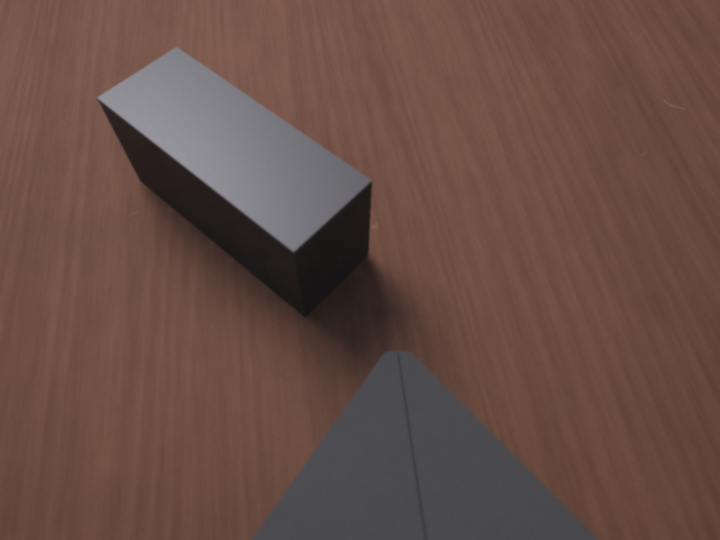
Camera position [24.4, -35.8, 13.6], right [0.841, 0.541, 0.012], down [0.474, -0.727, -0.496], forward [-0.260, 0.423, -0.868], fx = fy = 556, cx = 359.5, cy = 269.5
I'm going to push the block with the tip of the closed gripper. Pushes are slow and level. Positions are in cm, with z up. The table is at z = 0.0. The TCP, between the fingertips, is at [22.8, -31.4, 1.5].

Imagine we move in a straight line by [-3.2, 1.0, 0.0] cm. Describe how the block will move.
It slides along with almost no turn.

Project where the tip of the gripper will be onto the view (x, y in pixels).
[310, 263]

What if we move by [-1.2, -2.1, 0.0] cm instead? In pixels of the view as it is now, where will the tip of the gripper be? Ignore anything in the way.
[299, 406]

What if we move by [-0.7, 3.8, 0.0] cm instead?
[450, 230]

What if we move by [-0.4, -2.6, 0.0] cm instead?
[319, 447]
